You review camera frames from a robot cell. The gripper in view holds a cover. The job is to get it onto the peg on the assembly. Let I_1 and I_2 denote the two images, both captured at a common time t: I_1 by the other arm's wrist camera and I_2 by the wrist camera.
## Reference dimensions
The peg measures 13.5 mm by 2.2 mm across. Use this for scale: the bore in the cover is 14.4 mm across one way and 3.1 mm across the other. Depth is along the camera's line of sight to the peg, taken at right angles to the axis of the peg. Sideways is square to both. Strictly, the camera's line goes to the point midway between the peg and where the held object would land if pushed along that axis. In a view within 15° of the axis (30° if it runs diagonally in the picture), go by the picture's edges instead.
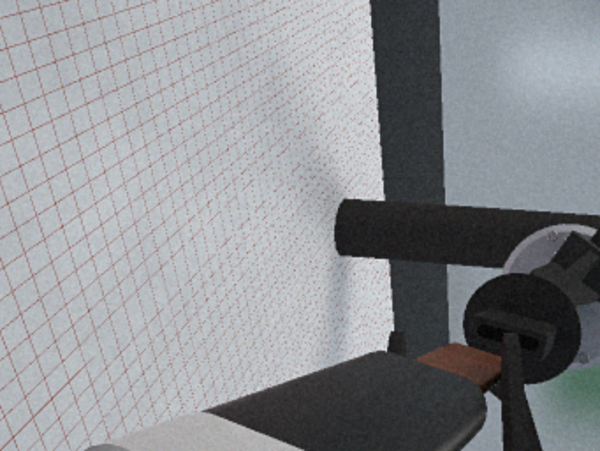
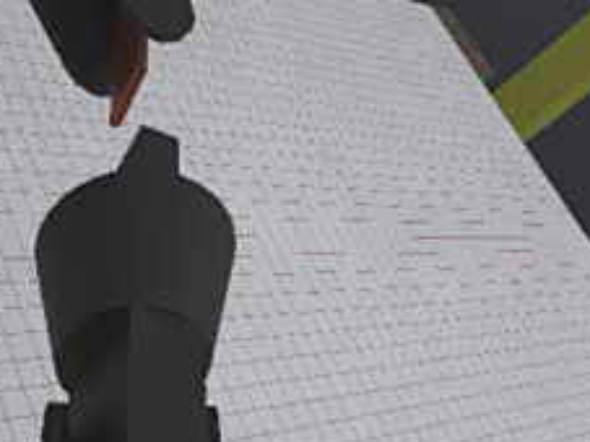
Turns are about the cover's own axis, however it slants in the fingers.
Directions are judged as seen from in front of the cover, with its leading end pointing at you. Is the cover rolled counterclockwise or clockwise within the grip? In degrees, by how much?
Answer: counterclockwise, 23.4°
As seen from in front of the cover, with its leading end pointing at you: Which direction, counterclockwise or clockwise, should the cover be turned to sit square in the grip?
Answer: clockwise
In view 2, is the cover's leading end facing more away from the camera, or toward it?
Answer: away
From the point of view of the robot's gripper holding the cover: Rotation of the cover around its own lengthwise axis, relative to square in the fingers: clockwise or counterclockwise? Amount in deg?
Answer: clockwise, 23.4°
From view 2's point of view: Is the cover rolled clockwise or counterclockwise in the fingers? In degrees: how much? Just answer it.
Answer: clockwise, 23.4°
